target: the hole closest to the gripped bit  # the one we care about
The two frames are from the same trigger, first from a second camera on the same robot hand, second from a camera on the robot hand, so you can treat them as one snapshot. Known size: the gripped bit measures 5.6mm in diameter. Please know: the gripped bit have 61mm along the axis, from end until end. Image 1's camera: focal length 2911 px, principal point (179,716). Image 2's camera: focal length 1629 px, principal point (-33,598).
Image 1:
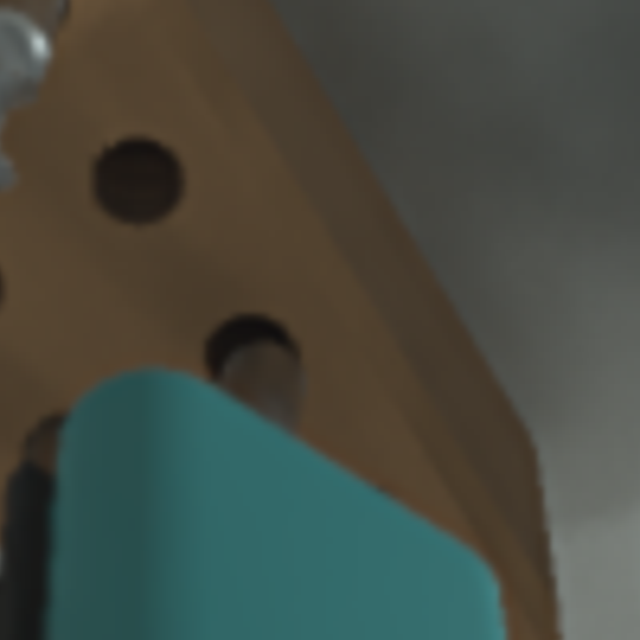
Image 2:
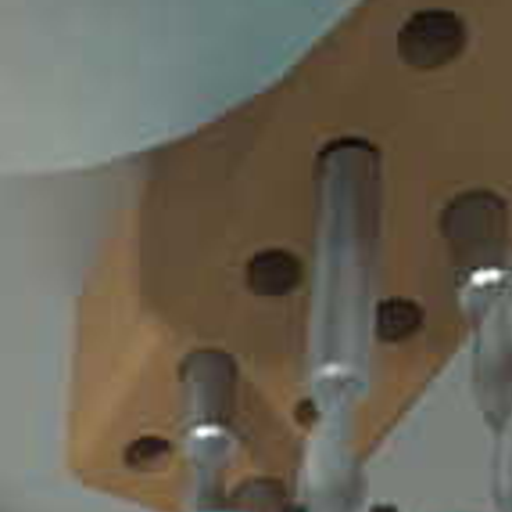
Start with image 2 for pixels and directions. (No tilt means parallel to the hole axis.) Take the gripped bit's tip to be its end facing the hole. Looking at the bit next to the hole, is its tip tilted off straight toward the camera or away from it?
Its tip is tilted off toward the camera.
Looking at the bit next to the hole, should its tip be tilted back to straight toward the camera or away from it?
Its tip should be tilted back away from the camera.
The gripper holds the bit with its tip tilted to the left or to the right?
The tip is tilted to the right.
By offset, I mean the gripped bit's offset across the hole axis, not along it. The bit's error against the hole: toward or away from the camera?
Toward
